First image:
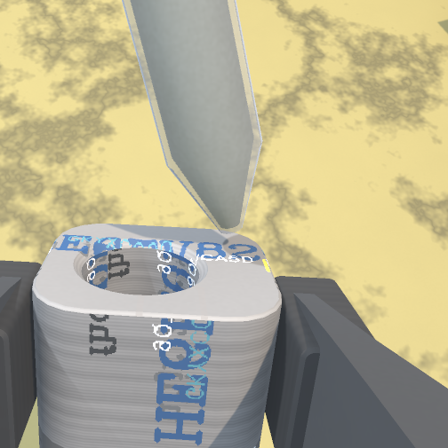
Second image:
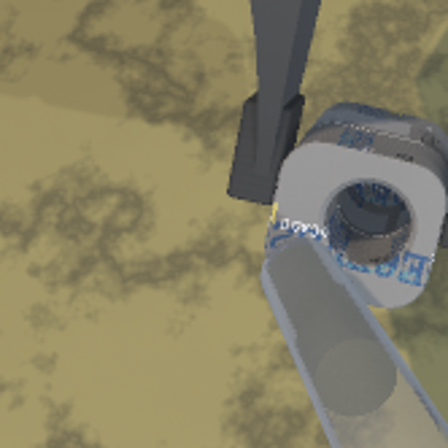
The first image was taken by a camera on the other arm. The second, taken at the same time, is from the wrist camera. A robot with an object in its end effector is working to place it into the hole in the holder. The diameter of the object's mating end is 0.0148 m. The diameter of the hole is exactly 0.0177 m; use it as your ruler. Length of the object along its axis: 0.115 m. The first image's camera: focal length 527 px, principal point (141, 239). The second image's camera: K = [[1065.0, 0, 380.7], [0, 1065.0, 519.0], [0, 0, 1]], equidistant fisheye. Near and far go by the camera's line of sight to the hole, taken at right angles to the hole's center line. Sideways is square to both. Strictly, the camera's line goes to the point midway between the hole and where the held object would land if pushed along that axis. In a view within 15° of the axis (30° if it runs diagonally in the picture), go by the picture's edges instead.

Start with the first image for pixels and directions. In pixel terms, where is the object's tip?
(230, 228)
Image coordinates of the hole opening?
(140, 263)
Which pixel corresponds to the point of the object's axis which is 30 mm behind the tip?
(187, 38)
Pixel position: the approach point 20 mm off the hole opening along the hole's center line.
(146, 129)
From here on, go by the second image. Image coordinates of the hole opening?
(367, 226)
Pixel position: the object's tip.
(288, 254)
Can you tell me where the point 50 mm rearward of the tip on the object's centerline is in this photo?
(337, 344)
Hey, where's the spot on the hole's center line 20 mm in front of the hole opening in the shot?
(357, 254)
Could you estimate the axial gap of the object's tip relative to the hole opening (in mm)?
3.0 mm
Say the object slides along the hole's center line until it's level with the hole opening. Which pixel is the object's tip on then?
(290, 250)
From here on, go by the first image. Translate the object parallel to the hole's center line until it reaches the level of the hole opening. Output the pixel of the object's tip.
(229, 245)
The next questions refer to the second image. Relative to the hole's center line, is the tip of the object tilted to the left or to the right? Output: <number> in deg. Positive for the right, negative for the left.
-16.7
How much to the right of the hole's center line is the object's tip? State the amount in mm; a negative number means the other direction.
-12.1
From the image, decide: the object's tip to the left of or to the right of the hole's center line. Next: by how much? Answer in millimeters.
left, 12.1 mm
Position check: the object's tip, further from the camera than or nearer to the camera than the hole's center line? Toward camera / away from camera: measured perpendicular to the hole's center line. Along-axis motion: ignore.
further
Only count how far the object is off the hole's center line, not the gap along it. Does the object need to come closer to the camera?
Yes.
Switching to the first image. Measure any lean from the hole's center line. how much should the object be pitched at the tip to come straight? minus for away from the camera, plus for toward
+4.7°
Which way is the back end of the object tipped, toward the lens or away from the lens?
Toward the lens
